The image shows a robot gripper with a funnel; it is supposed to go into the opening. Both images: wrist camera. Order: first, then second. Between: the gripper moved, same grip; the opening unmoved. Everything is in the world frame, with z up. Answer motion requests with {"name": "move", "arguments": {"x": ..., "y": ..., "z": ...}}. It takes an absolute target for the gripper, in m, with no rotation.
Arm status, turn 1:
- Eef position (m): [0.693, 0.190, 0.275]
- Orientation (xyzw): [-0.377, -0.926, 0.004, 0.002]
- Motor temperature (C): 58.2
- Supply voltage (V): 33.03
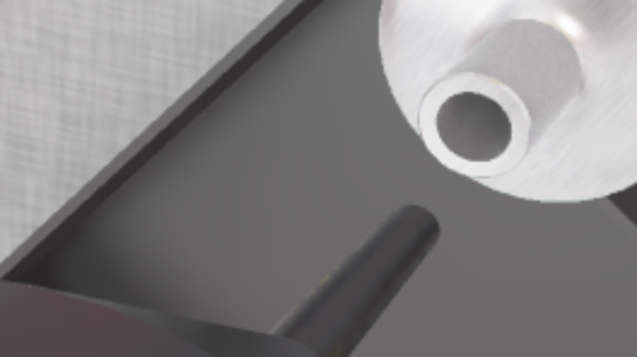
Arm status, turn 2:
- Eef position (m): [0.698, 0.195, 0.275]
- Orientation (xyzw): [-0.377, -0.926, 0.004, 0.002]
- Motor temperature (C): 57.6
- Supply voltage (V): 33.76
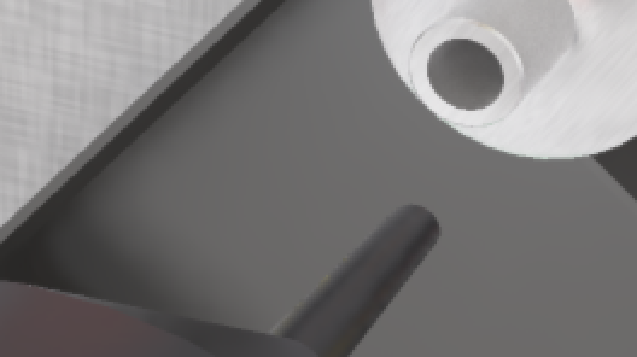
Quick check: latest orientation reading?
[-0.377, -0.926, 0.004, 0.002]
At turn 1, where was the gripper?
[0.693, 0.190, 0.275]
